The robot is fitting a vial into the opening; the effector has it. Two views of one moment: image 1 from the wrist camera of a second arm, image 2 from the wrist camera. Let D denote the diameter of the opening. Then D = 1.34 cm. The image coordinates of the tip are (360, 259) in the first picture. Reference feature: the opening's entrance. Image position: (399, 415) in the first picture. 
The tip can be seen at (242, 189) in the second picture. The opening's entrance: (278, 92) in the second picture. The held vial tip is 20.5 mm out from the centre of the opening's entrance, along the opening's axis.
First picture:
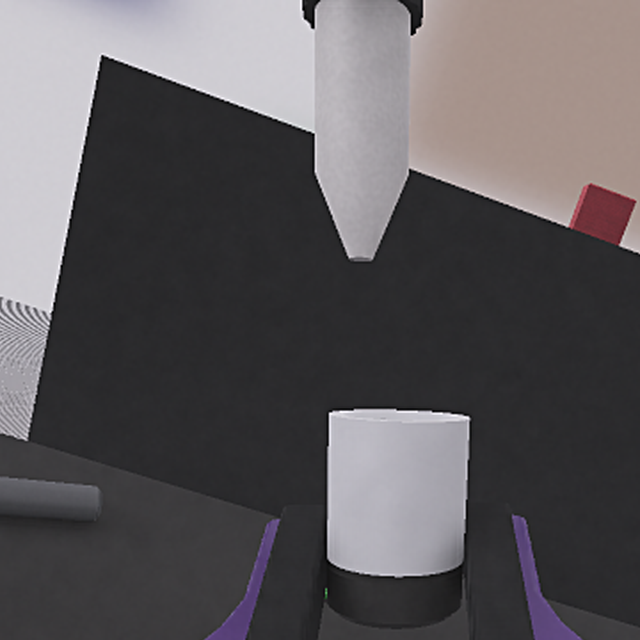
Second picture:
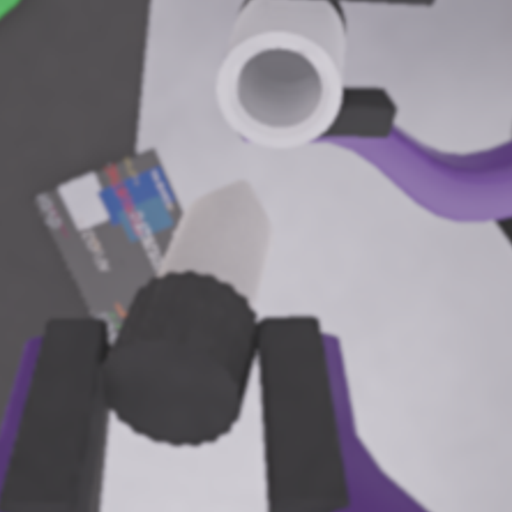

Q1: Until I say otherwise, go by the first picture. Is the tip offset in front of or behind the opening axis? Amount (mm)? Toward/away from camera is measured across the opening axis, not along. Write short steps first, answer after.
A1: The first picture: tip at (360, 259), opening at (399, 415)
The second picture: tip at (242, 189), opening at (278, 92)
Let g be the gap along the axis, d the offset away from the first picture's camera, and s the offset to the right in the first picture
s ≈ -5.7 mm
In the first picture it looks 20.6 mm out along the axis: 1.0 g + 0.08 d = 20.6
In the second picture it looks -2.3 mm across the axis (right is positive): -1.0 d - 0.03 s = -2.3
Solving: g = 20.4 mm, d = 2.5 mm
Final answer: 2.5 mm behind
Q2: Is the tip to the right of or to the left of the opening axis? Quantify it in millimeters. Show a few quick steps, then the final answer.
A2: Tip at (360, 259), opening at (399, 415)
Gap along the axis ≈ 20.5 mm
Pushed straight in, it lands at (358, 412)
Its miss has a component of 41.6 px to the left
Scale that way ≈ 7.31 px/mm
Offset = 41.6 / 7.31 = 5.7 mm
Final answer: 5.7 mm left
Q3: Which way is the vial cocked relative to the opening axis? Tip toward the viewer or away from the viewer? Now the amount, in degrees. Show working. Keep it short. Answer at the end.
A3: If it were straight, the vial would be seen about 97° from end-on
It's seen about 101° from end-on
Its back end leans 101 - 97 = 4° away from the viewer, so its tip points toward the viewer
Final answer: 4 deg toward
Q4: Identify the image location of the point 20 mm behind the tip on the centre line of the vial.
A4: (362, 102)
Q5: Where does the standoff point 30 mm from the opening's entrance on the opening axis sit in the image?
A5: (406, 182)
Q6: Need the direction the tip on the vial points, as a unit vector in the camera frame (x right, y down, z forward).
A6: [-0.02, 0.99, 0.11]
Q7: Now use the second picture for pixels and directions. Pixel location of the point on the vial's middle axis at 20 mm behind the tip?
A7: (213, 271)
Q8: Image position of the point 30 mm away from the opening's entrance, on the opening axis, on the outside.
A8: (258, 192)
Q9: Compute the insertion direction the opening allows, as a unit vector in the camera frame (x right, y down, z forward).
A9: [0.13, -0.60, 0.79]
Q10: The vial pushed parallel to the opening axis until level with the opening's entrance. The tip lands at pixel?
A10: (257, 122)
